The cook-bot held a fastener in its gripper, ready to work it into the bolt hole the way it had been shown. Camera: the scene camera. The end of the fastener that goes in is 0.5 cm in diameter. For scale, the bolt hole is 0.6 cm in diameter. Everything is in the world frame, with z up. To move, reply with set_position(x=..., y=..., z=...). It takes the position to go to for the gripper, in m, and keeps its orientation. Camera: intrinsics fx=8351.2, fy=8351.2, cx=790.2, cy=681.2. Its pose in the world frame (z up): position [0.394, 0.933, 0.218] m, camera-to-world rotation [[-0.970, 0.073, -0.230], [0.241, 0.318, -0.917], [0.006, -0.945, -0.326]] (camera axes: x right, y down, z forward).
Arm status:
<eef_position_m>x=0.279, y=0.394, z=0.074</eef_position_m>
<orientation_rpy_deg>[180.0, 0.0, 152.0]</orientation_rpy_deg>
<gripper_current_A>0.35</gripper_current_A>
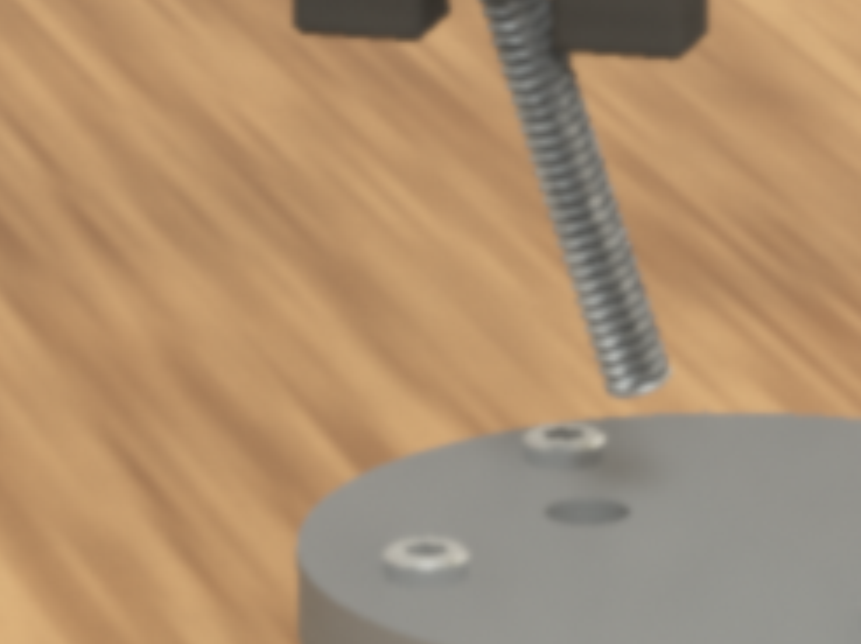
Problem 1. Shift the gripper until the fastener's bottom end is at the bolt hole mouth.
set_position(x=0.283, y=0.394, z=0.065)

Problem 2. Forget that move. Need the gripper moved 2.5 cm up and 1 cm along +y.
set_position(x=0.279, y=0.404, z=0.099)
